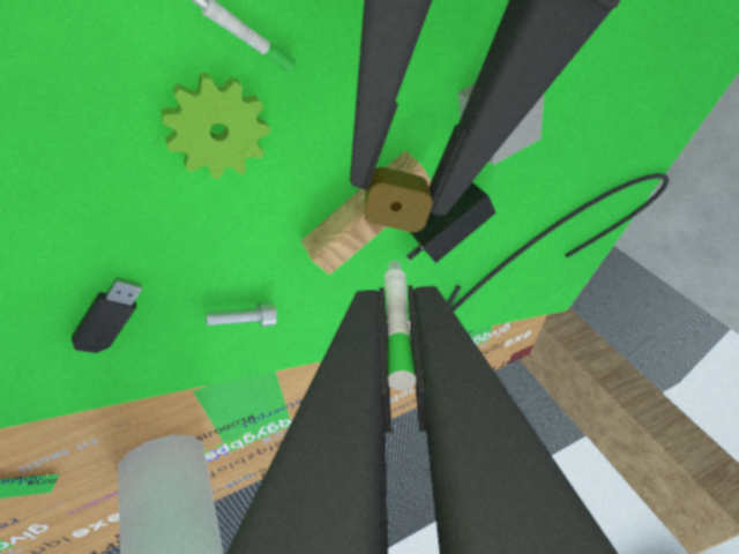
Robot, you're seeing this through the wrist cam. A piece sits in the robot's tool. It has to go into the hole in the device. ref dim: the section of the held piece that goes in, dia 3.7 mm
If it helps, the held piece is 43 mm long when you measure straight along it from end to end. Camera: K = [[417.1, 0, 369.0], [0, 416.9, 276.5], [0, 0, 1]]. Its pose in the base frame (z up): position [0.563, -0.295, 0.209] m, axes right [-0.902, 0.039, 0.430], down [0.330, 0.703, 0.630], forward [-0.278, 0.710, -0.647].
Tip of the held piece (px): (394, 265)
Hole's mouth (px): (396, 206)
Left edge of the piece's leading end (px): (387, 266)
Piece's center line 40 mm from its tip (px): (401, 370)
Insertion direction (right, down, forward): [0.01, -0.60, 0.80]
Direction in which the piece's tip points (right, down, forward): [0.01, -0.60, 0.80]
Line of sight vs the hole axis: 27°
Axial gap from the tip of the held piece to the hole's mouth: 40 mm
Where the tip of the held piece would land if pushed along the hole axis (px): (390, 204)
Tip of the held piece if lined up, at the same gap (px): (401, 268)
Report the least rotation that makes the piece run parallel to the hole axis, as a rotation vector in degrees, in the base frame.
[0, 0, 0]
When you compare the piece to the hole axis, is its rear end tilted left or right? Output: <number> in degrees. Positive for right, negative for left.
0
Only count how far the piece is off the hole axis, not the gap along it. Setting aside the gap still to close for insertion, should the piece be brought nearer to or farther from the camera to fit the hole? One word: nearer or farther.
farther
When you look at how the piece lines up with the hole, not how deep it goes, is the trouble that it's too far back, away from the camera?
No
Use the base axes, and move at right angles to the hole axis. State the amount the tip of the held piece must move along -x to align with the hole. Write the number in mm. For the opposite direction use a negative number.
+2
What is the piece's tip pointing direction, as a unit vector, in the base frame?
[-0.43, 0.15, -0.89]
